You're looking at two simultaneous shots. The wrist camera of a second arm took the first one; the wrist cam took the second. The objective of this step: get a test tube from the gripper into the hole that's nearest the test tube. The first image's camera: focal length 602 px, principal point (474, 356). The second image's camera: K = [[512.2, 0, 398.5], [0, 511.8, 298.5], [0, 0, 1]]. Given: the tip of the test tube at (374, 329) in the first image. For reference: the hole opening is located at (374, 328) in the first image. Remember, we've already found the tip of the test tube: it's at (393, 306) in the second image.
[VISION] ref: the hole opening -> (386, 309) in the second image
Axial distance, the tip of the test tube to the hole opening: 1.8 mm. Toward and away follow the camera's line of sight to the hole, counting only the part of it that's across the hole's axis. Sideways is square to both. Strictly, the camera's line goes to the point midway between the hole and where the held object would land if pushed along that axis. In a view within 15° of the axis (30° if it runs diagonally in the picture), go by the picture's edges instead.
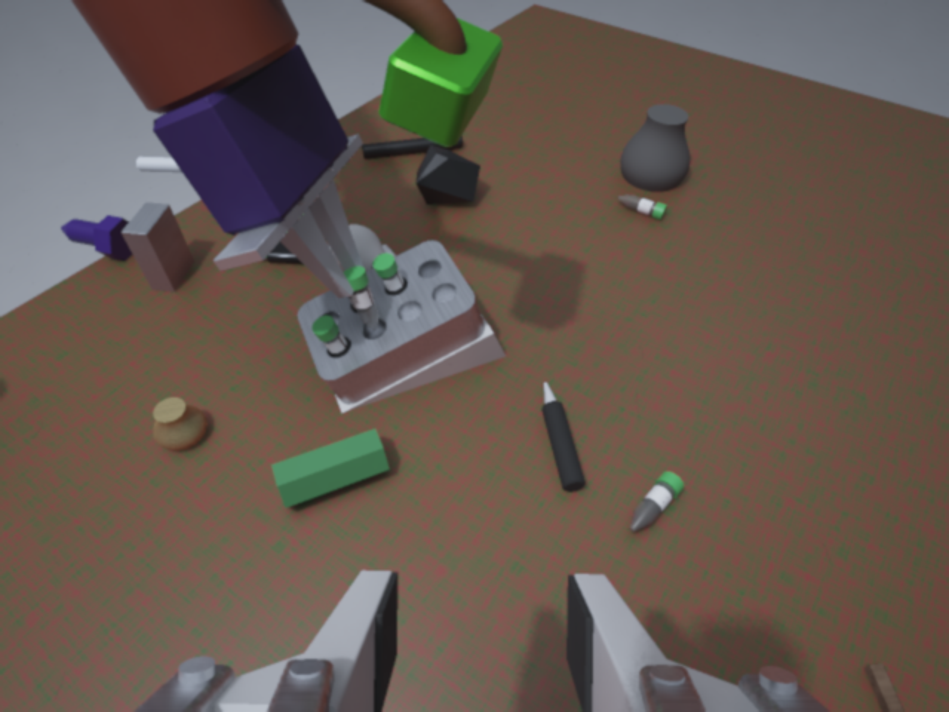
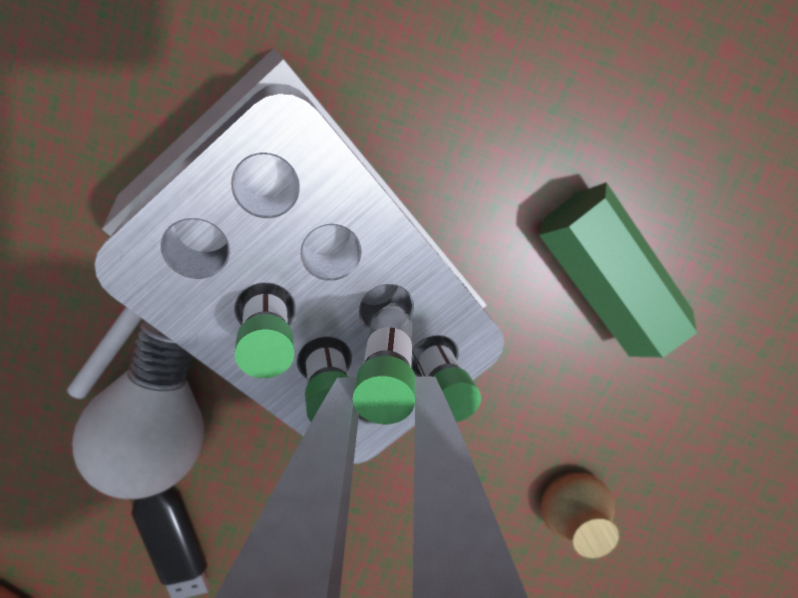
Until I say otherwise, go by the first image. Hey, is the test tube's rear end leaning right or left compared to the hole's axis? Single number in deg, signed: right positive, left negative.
9

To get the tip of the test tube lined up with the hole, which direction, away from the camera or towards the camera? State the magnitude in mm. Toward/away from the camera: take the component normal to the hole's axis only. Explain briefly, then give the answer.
The first image: tip at (374, 329), hole at (374, 328)
The second image: tip at (393, 306), hole at (386, 309)
Let g be the gap along the axis, d the offset away from the first image's camera, and s the offset to the right in the first image
s ≈ 0.1 mm
In the first image it looks -0.3 mm out along the axis: 0.68 g + 0.74 d = -0.3
In the second image it looks 1.9 mm across the axis (right is positive): -0.92 d - 0.39 s = 1.9
Solving: g = 1.9 mm, d = -2.1 mm
=> Away, 2.1 mm

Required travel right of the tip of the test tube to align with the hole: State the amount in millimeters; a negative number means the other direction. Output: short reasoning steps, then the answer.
Tip at (374, 329), hole at (374, 328)
Gap along the axis ≈ 1.8 mm
Pushed straight in, it lands at (375, 331)
Its miss has a component of 0.2 px right
Scale that way ≈ 1.78 px/mm
Offset = 0.2 / 1.78 = 0.1 mm
=> -0.1

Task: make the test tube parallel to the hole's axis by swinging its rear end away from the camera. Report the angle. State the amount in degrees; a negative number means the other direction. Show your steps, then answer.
Tip at (374, 329)
30 mm back along its center line: (357, 285)
If it were straight, that would be at (354, 295)
The difference has a component of 8.7 px away from the camera
At about 1.33 px/mm, that's 8.7 / 1.33 = 6.5 mm
Its rear end leans asin(6.5 / 30) = 13° that way, so its tip points towards the camera
=> -13

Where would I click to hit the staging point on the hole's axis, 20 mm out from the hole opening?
(361, 307)

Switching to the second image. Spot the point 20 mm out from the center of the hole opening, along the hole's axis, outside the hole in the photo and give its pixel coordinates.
(403, 348)

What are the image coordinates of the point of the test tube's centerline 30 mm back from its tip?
(386, 376)

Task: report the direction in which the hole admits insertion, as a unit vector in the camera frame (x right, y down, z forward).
[-0.22, -0.44, 0.87]

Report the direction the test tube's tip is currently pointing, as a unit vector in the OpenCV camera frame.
[0.04, -0.49, 0.87]

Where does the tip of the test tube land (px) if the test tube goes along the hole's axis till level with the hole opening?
(392, 303)
